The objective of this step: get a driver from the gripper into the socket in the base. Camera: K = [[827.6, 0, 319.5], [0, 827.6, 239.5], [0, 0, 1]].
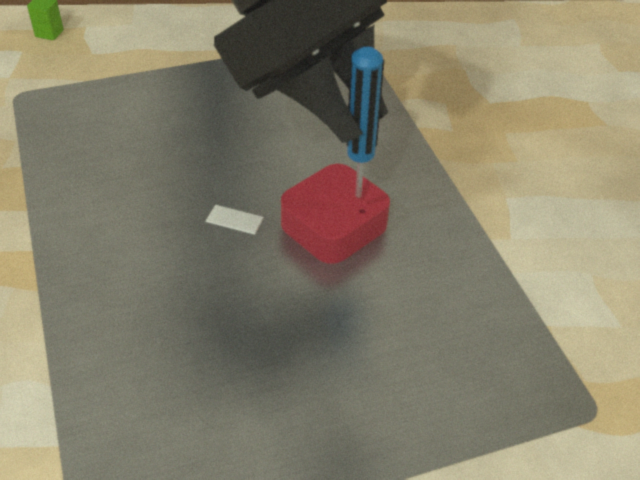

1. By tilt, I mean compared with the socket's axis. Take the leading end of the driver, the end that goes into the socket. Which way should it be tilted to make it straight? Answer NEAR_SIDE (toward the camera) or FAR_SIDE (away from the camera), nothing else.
NEAR_SIDE
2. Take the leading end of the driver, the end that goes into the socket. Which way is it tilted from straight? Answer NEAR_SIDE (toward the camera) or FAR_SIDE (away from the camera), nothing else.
FAR_SIDE
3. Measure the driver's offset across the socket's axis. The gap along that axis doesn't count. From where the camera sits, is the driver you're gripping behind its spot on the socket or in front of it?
Behind
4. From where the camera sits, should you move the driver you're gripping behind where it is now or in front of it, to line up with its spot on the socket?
In front
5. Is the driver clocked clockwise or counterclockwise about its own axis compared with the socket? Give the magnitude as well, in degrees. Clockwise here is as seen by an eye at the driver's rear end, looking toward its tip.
Unclear from this view: somewhere between 13.0° clockwise and 41.0° counterclockwise. I'd look again from closer, or from another side.
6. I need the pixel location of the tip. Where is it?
[358, 195]
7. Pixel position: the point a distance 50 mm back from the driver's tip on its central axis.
[362, 136]
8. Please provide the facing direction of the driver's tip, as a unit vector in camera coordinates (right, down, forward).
[-0.01, 0.62, 0.79]
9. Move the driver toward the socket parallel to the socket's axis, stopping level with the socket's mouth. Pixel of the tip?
[357, 207]
